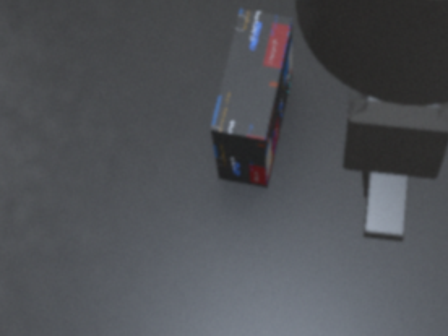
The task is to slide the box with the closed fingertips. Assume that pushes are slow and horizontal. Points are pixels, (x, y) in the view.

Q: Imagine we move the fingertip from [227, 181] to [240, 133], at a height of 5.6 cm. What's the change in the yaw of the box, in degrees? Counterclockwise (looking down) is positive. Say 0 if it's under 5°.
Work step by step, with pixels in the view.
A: In the view, it goes mostly up.
The center of mass is at [254, 100]. Projected to the push's height, it's at [253, 85].
The push's line passes through the center of mass.
Pushing up, through the center of mass, slides it with almost no turn.
Answer: 0
